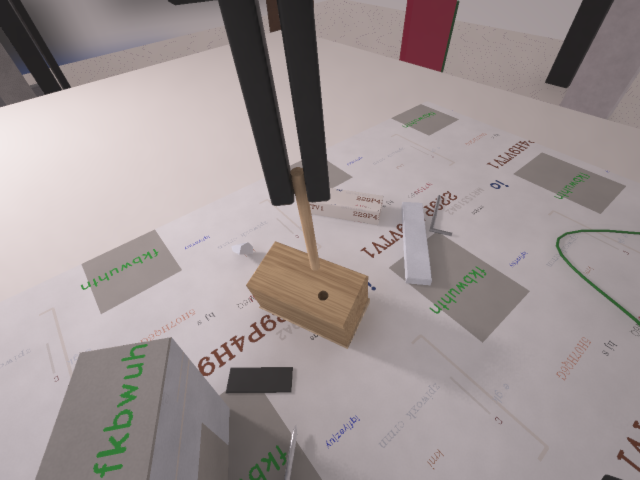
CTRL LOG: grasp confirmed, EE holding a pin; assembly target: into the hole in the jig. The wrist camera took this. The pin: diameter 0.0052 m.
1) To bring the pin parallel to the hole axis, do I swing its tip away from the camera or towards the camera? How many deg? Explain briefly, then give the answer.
If it were straight, the pin would be seen about 30° from end-on
It's seen about 32° from end-on
Its rear end leans 32 - 30 = 2° away from the camera, so its tip points towards the camera
Answer: 2 deg away
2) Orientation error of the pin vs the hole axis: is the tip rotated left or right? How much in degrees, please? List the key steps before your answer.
Tip at [315, 266]
50 mm back along its center line: [303, 202]
If it were straight, that would be at [299, 207]
The difference has a component of 4.9 px right
At about 2.45 px/mm, that's 4.9 / 2.45 = 2.0 mm
Its rear end leans asin(2.0 / 50) = 2° that way, so its tip points left
Answer: 2 deg left
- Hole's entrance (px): [323, 295]
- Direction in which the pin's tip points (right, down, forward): [0.08, 0.59, 0.81]
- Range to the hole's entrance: 20.6 cm
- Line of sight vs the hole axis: 25 deg
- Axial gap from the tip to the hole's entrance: 38.4 mm
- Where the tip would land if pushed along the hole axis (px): [323, 295]
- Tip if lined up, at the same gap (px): [315, 266]
